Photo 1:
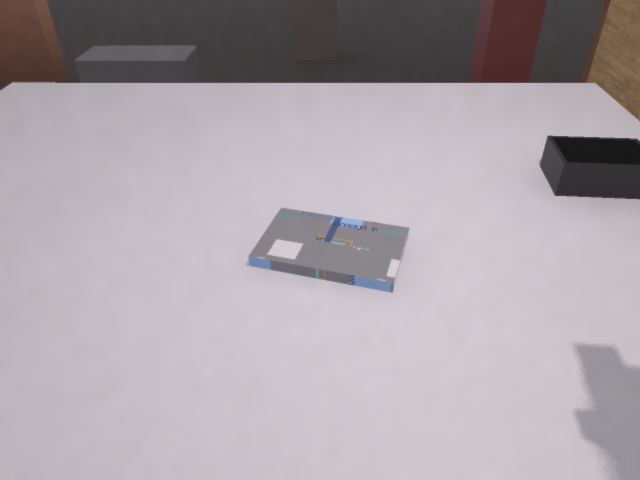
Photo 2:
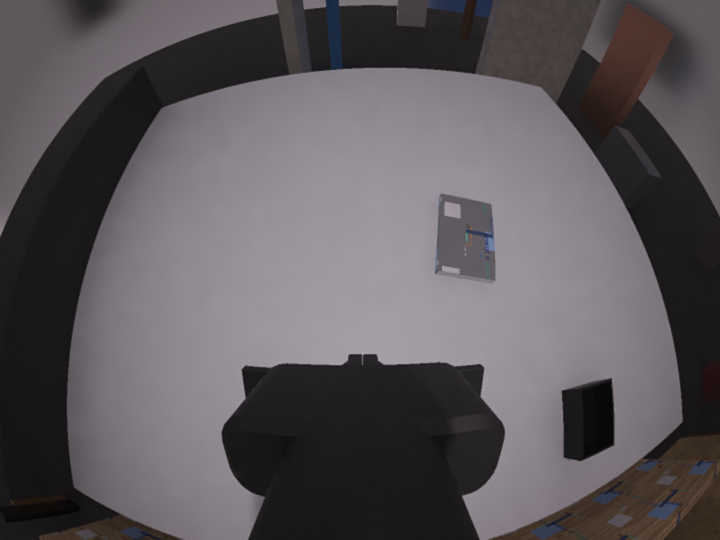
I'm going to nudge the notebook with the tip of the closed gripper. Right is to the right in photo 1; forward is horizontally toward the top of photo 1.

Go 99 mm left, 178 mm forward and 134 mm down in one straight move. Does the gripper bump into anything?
No
